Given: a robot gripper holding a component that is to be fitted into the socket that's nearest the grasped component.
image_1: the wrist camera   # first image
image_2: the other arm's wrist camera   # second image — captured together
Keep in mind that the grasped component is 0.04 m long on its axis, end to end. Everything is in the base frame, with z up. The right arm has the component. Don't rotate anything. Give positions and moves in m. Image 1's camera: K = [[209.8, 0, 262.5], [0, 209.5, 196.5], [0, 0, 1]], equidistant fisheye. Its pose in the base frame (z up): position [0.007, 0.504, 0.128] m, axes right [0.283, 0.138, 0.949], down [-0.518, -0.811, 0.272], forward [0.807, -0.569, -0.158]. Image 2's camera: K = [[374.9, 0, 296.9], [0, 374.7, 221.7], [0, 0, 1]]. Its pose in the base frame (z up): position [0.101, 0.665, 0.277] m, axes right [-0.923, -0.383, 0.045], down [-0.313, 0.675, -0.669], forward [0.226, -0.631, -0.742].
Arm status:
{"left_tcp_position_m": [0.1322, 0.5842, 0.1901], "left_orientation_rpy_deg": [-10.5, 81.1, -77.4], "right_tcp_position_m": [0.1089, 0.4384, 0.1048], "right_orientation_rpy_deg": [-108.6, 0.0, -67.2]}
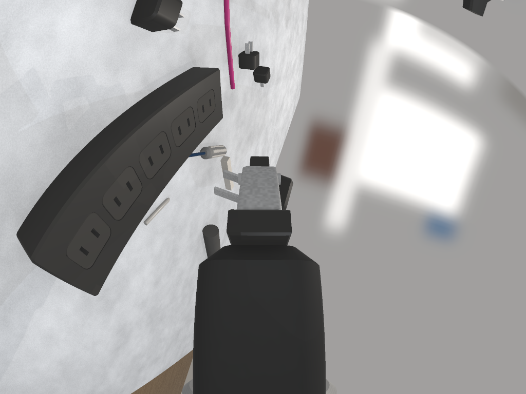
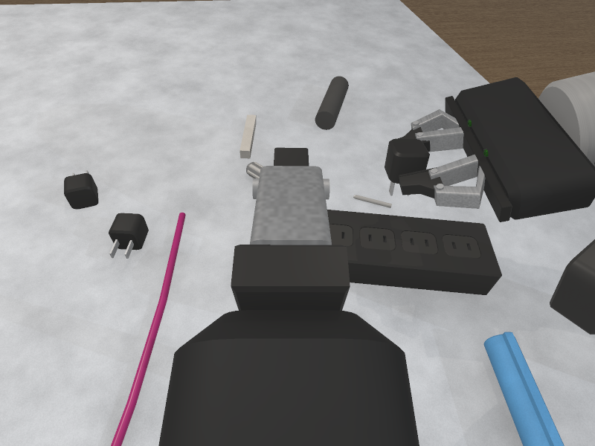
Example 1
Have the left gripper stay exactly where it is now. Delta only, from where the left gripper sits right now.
[0.0000, 0.0000, 0.0000]

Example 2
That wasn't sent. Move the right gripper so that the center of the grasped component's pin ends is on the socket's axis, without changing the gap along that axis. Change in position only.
[0.0049, 0.0037, 0.0000]
